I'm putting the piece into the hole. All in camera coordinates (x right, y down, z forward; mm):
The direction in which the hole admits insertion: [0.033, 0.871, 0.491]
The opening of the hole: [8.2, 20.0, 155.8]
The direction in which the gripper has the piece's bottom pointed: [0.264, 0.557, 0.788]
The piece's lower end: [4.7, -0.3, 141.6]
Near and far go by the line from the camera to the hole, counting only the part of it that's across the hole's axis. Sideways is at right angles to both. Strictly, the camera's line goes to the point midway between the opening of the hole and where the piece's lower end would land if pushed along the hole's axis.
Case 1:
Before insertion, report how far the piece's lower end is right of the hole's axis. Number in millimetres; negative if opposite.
-3
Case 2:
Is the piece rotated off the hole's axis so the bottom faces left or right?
Right
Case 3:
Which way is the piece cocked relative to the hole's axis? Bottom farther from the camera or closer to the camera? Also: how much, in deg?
25.5° farther
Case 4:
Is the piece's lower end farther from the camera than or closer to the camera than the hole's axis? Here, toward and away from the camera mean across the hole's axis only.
Closer
